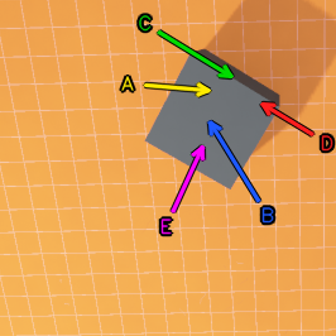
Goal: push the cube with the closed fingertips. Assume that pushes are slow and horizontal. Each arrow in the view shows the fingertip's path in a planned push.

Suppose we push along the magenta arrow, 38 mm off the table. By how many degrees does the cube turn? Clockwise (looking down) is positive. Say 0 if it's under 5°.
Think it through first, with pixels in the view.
The push goes from (173, 210) to (202, 147).
In the view, it goes mostly up.
The center of mass is at (216, 116).
The push's line passes through the center of mass.
Pushing up, through the center of mass, slides it with almost no turn.
Answer: 0
